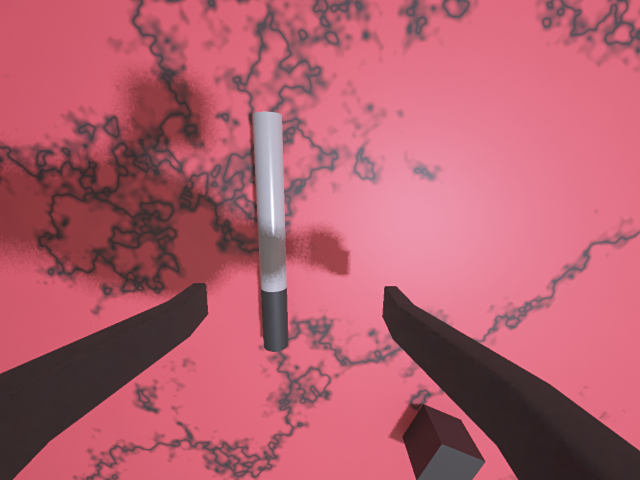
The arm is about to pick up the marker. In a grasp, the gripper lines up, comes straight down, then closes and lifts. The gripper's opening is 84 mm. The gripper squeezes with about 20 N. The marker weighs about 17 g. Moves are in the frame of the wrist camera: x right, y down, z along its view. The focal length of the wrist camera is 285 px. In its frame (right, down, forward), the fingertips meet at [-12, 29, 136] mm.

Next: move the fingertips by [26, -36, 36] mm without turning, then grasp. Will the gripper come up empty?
Yes.

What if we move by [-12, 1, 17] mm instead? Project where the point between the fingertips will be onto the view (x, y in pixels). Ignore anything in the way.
[275, 296]

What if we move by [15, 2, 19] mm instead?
[326, 297]

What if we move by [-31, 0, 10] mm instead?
[237, 296]
